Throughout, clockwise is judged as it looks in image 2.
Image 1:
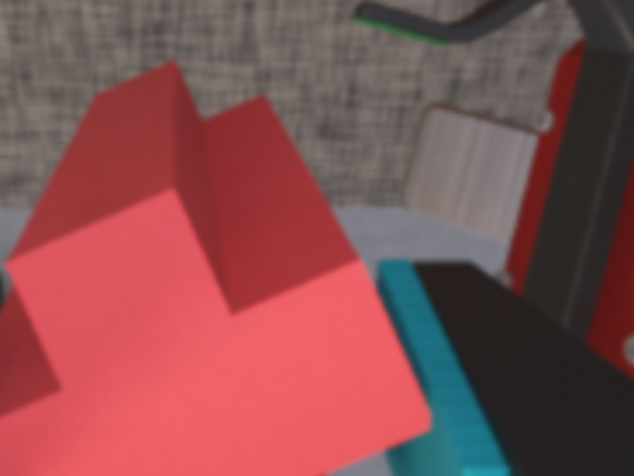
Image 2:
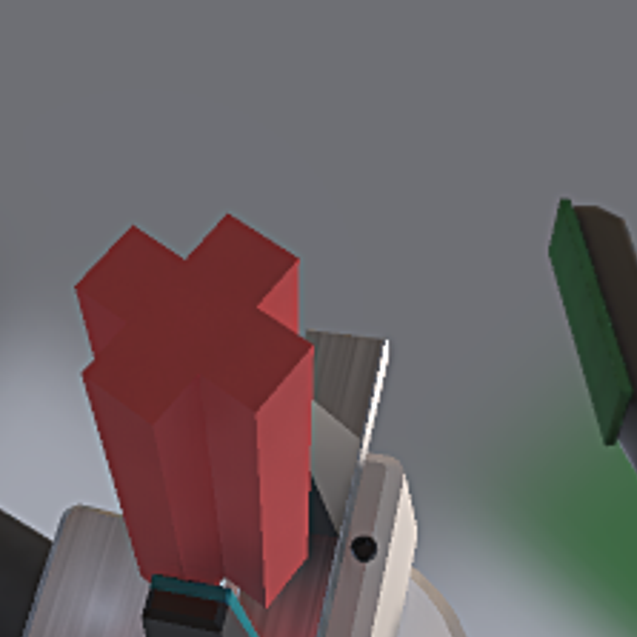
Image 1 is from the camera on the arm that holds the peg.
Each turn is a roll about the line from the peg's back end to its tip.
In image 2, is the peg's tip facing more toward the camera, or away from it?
Toward

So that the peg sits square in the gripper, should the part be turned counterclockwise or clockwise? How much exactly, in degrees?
24.1° counterclockwise

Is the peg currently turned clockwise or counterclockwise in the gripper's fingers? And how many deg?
24.1° clockwise
